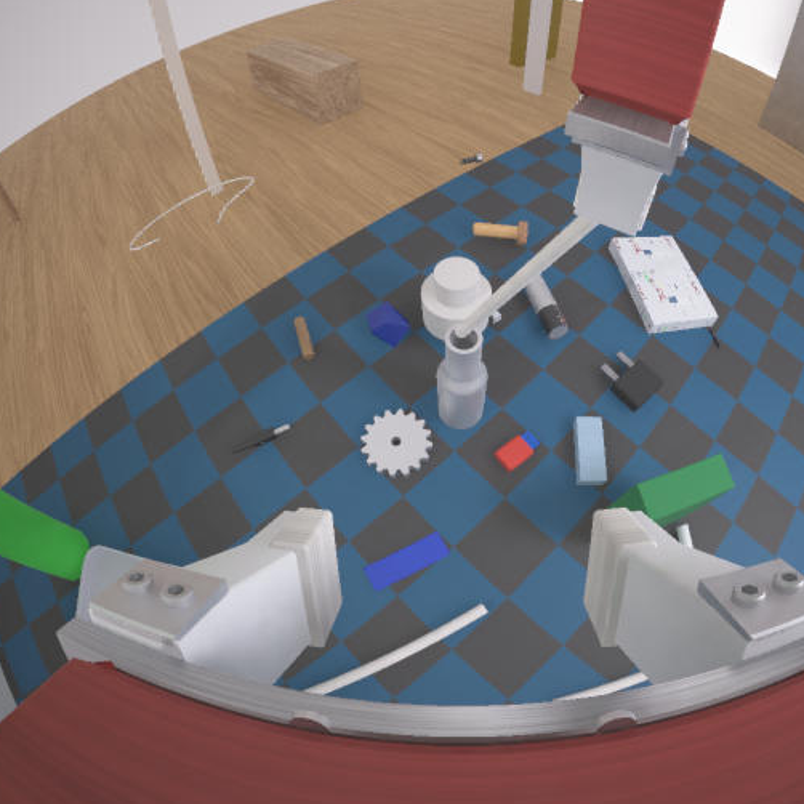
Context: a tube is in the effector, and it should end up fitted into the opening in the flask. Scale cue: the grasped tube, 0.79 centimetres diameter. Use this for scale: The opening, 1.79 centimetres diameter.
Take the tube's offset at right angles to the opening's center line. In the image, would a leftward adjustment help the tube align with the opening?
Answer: No
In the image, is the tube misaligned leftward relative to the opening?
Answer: Yes
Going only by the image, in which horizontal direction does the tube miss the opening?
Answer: Leftward
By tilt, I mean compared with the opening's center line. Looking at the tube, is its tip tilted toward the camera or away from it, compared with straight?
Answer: away
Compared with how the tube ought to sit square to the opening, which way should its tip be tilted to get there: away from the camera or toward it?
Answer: Toward it
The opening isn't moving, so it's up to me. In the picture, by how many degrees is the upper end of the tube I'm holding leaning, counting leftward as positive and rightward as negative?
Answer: -24°
